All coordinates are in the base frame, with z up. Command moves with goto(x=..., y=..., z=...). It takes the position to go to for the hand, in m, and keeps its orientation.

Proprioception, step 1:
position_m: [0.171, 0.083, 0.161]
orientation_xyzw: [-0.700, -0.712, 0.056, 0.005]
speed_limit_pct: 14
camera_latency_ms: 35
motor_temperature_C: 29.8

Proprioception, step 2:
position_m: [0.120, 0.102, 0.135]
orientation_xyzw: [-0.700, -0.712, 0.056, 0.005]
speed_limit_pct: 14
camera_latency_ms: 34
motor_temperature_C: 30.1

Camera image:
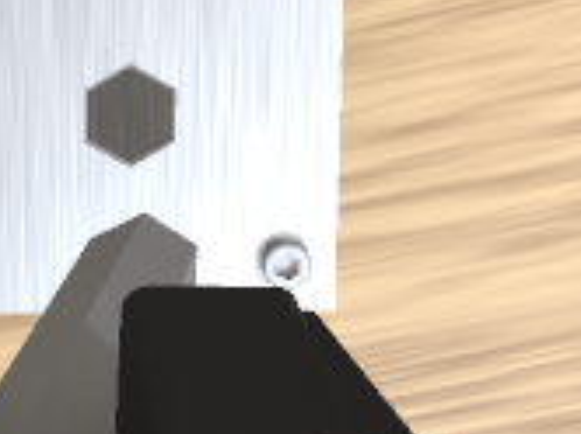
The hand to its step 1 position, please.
goto(x=0.171, y=0.083, z=0.161)
